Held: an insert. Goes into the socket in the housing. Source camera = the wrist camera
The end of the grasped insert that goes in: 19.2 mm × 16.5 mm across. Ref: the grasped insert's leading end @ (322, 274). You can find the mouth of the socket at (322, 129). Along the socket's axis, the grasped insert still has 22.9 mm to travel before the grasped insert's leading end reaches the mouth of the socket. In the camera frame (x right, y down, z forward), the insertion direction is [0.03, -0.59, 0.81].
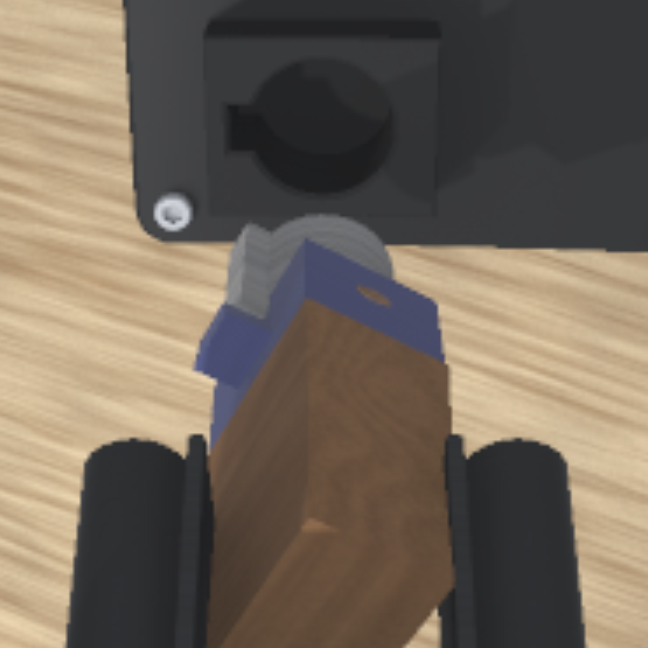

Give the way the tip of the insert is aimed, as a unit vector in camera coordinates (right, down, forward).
[-0.01, -0.64, 0.77]
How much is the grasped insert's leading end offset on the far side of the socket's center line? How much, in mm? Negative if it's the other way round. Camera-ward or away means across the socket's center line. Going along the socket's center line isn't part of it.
9.8
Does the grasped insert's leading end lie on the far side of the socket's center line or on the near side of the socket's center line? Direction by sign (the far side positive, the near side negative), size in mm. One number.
9.8
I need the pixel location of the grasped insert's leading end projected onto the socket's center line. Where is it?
(316, 195)
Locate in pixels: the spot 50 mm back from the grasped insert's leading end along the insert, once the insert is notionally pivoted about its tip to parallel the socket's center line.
(306, 519)
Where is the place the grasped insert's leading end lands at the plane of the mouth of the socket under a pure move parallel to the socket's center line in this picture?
(327, 200)
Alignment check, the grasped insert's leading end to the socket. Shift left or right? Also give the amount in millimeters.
Left, 1.3 mm
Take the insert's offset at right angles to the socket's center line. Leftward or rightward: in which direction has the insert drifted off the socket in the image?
Rightward
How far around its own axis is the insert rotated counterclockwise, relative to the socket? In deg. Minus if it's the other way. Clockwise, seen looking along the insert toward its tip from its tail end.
-29
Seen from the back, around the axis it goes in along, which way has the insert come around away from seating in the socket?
Clockwise
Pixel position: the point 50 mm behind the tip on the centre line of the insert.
(326, 549)
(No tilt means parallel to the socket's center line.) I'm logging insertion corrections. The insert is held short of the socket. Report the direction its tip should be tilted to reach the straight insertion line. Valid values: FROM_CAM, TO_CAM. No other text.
FROM_CAM
